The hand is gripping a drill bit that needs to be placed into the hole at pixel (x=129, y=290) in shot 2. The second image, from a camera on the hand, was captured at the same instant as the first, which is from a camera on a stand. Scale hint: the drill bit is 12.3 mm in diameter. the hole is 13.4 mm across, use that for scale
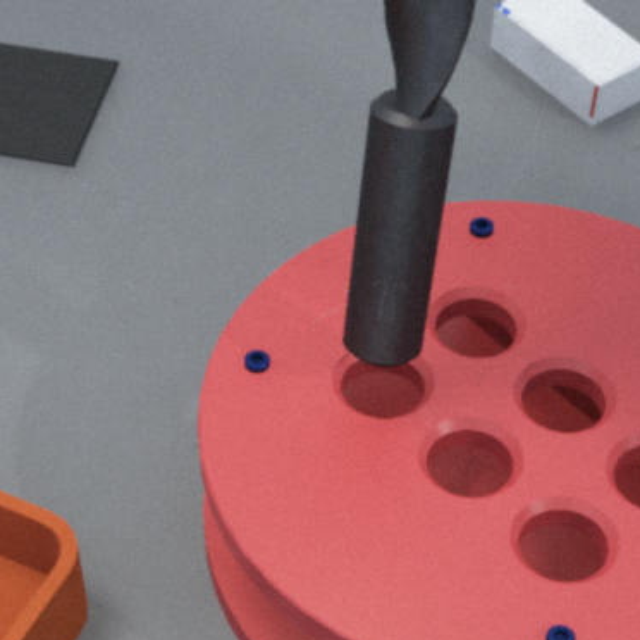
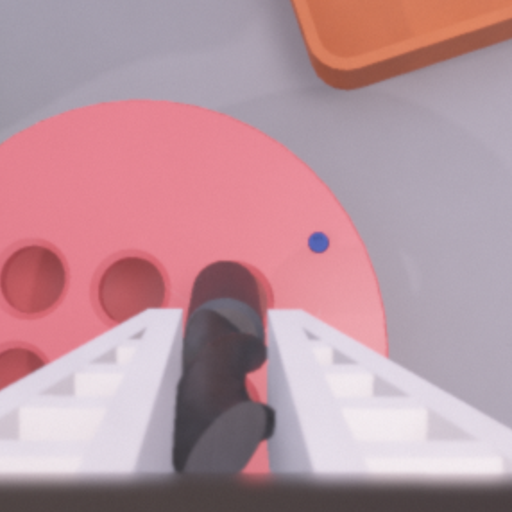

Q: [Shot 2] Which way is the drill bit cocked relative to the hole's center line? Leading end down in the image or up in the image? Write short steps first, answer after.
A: Leading end at (225, 292)
50 mm back along its center line: (224, 359)
If it were straight, that would be at (176, 266)
The difference has a component of 92.3 px down in the image
At about 7.39 px/mm, that's 92.3 / 7.39 = 12.5 mm
Its back end leans asin(12.5 / 50) = 14° that way, so its leading end points up in the image
So: up
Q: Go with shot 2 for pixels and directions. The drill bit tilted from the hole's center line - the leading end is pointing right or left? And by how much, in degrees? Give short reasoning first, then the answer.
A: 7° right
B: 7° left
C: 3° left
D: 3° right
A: Leading end at (225, 292)
50 mm back along its center line: (224, 359)
If it were straight, that would be at (176, 266)
The difference has a component of 46.1 px right
At about 7.23 px/mm, that's 46.1 / 7.23 = 6.4 mm
Its back end leans asin(6.4 / 50) = 7° that way, so its leading end points left
So: B
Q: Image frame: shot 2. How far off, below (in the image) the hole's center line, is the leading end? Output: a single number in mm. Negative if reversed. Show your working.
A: Leading end at (225, 292), hole at (129, 290)
Gap along the axis ≈ 8.0 mm
Pushed straight in, it lands at (230, 295)
Its miss has a component of 5.5 px down in the image
Scale that way ≈ 5.21 px/mm
Offset = 5.5 / 5.21 = 1.1 mm
So: 1.1
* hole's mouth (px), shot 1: (470, 457)
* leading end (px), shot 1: (381, 350)
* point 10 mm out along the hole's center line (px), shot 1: (477, 413)
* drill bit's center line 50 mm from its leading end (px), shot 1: (425, 24)
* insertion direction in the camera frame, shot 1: [-0.02, 0.56, 0.83]
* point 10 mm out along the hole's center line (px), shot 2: (117, 286)
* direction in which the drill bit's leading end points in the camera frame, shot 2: [-0.02, -0.07, 1.00]
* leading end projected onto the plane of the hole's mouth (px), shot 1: (378, 386)
